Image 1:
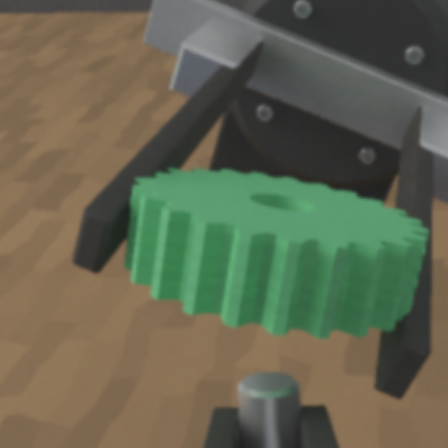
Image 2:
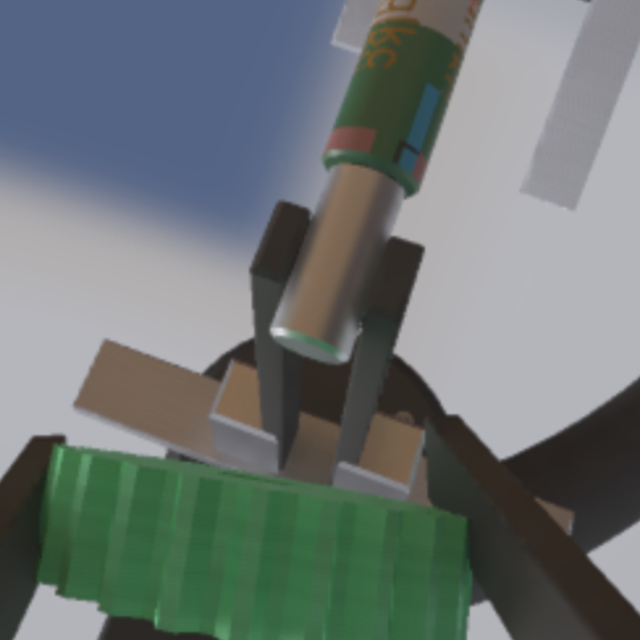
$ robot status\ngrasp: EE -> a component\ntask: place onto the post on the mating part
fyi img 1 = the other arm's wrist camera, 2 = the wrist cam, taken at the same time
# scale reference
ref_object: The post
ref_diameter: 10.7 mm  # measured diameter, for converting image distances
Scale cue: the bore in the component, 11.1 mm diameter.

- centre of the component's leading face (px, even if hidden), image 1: [268, 278]
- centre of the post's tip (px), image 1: [268, 381]
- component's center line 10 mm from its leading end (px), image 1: [278, 222]
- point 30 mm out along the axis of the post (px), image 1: [263, 207]
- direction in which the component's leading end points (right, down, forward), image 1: [-0.17, 0.95, 0.25]
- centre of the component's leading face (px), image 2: [262, 479]
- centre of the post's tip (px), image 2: [307, 350]
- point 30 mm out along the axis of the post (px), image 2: [222, 587]
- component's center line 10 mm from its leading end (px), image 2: [248, 569]
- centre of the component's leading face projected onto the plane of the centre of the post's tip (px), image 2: [310, 344]
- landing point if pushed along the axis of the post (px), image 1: [271, 372]
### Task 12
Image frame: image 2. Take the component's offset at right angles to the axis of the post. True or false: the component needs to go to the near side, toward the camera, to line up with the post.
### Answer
False
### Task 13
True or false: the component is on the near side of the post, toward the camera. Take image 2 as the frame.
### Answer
True
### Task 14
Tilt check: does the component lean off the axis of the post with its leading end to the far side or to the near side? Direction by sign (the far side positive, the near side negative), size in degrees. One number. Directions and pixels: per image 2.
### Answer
-4.2
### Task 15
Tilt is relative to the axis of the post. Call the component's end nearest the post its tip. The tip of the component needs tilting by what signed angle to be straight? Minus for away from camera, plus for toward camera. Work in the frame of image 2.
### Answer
-4.2°
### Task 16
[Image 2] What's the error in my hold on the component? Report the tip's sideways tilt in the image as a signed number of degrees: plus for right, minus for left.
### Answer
-11.5°
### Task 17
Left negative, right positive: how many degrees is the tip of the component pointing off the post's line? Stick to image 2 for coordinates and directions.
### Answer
-11.5°
